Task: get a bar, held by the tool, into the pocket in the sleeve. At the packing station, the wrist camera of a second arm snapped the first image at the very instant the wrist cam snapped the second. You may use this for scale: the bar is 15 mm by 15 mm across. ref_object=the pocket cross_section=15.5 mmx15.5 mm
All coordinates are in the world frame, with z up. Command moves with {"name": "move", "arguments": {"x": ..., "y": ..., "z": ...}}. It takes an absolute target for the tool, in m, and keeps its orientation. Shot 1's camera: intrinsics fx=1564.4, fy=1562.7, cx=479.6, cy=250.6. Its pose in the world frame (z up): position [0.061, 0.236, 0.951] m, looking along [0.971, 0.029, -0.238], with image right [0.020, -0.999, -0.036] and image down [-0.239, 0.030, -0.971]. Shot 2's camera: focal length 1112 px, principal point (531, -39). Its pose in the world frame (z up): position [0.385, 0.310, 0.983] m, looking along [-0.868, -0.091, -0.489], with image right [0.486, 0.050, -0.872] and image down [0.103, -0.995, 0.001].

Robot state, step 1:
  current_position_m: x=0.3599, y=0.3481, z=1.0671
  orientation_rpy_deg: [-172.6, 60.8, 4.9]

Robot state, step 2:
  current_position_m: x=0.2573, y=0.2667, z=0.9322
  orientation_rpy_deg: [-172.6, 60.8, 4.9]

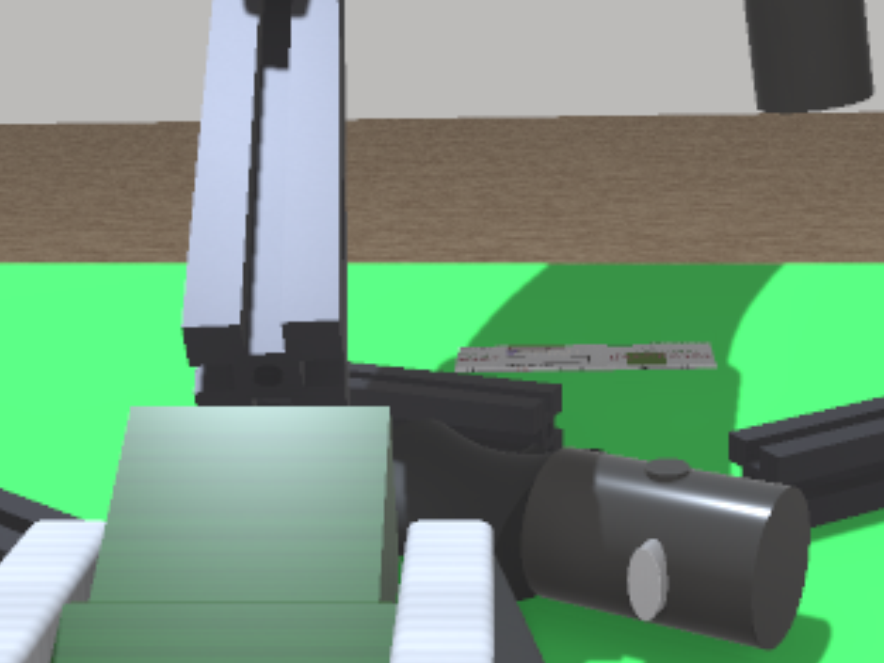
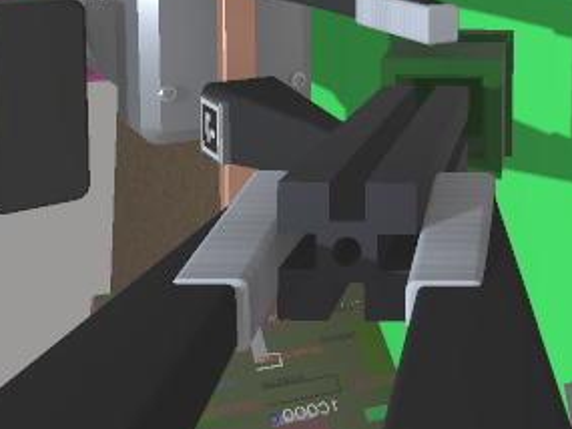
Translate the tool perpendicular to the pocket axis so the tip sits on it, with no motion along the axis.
{"name": "move", "arguments": {"x": 0.2581, "y": 0.2653, "z": 0.9307}}
